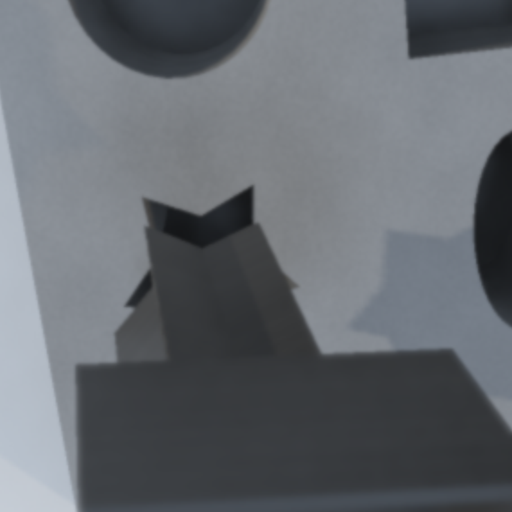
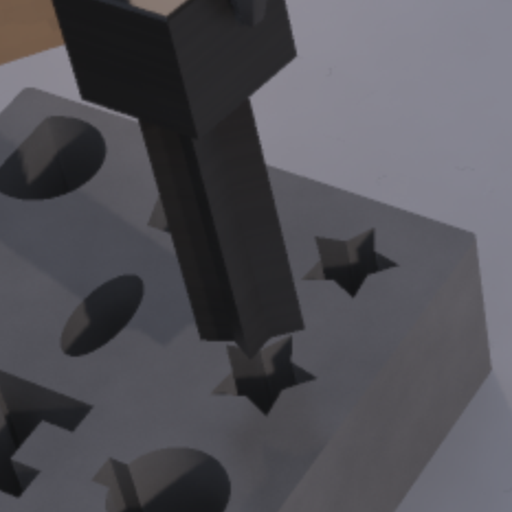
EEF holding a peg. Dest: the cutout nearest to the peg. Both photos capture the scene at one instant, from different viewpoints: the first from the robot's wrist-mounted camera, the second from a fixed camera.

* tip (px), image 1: [203, 300]
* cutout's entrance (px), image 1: [207, 268]
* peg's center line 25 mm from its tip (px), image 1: [217, 348]
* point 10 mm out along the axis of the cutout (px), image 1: [207, 279]
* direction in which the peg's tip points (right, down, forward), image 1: [-0.15, -0.48, 0.86]
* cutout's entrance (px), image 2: [262, 373]
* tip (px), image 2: [253, 323]
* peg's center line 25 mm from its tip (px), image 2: [237, 259]
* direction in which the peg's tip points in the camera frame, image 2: [0.11, 0.73, 0.67]
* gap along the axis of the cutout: 22 mm
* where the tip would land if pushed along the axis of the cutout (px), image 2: [265, 372]
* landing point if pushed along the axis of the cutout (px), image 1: [205, 273]
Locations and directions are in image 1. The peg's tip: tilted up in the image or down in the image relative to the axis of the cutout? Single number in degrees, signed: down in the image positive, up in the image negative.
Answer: -4
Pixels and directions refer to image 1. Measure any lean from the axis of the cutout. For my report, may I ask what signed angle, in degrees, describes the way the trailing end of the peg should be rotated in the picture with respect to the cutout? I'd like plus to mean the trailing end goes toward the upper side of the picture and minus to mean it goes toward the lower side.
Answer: +4°
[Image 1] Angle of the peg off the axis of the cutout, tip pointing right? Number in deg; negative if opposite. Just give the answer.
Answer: -6
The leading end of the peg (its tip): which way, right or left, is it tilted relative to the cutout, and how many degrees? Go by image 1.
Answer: Left, 6°
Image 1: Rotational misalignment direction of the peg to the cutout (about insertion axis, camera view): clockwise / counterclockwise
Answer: clockwise
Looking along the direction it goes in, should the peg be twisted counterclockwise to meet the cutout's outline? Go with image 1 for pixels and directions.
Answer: Yes.
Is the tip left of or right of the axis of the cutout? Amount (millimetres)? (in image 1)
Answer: 0 mm
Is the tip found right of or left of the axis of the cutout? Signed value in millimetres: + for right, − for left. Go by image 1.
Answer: 0
